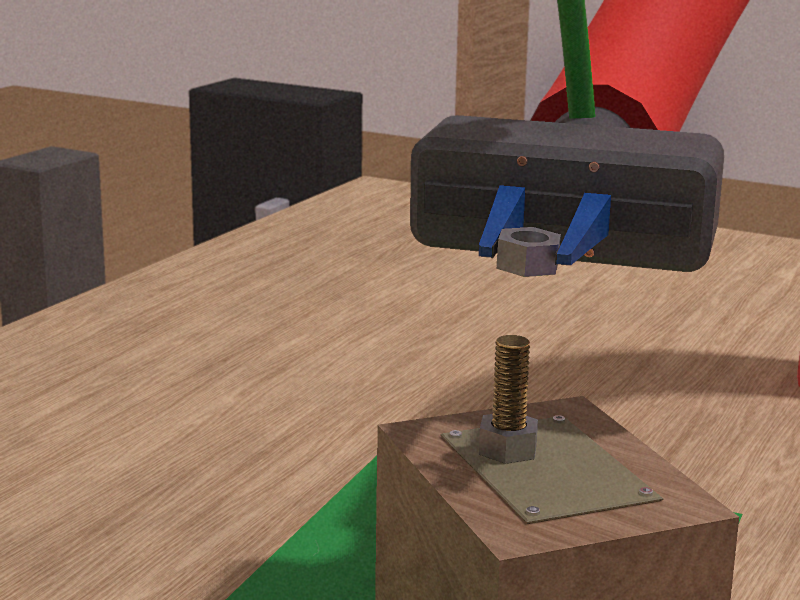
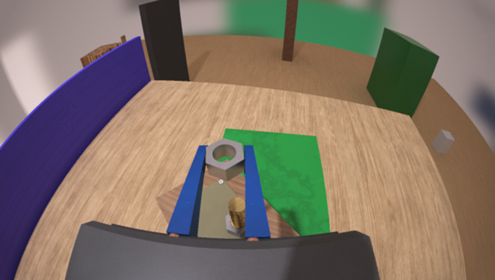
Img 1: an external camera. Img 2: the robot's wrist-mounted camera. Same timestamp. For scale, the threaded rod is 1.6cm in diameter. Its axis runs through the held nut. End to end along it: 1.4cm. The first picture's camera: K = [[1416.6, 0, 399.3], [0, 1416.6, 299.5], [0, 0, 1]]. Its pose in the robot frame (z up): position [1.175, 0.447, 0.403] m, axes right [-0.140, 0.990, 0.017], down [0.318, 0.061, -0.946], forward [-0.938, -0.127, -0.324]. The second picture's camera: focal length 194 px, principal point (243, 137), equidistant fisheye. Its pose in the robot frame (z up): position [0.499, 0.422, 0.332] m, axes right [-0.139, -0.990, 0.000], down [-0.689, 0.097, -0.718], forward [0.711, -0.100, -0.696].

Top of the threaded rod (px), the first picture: (512, 340)
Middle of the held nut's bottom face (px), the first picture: (527, 266)
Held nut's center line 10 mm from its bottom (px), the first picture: (529, 244)
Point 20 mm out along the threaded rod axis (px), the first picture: (514, 298)
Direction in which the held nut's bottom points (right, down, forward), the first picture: [-0.05, 0.94, 0.34]
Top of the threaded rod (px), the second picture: (237, 204)
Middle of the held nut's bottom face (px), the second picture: (226, 165)
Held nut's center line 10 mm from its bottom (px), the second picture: (224, 156)
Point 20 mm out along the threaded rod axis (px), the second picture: (236, 193)
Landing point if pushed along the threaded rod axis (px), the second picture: (229, 191)
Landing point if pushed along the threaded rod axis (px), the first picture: (523, 351)
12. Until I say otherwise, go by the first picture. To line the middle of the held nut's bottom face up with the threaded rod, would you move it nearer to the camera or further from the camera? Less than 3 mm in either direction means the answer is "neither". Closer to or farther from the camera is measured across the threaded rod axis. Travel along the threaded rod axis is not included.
Further
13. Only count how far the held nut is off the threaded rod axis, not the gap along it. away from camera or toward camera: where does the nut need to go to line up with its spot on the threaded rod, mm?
away from camera, 14.0 mm
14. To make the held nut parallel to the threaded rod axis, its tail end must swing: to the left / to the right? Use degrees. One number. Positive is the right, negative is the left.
-2
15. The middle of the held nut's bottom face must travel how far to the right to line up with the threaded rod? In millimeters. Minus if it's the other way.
-4.8
